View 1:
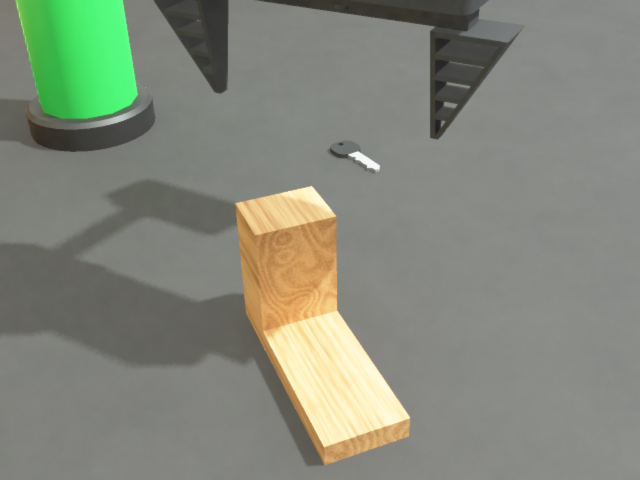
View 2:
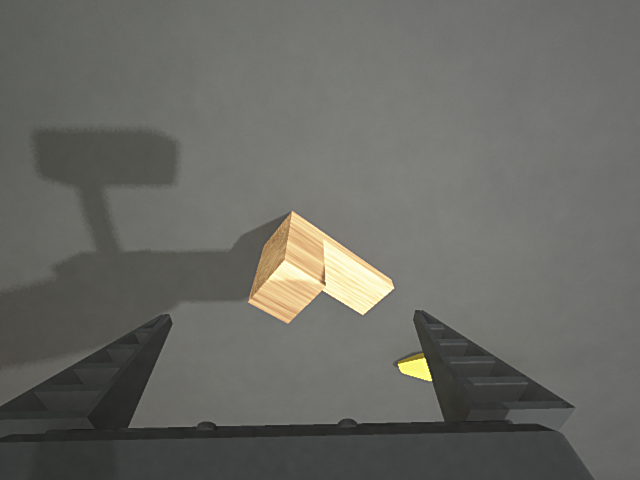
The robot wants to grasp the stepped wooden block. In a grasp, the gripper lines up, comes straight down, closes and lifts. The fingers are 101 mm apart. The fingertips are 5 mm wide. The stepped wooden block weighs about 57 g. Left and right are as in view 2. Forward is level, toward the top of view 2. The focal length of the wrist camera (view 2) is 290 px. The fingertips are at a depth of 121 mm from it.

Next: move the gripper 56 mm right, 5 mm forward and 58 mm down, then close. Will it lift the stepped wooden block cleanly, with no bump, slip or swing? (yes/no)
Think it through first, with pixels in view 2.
Open fingertips: [307, 238] and [480, 236]
Their height above the table: 44 mm
Way in: a finger hits the stepped wooden block at [289, 263].
Answer: no
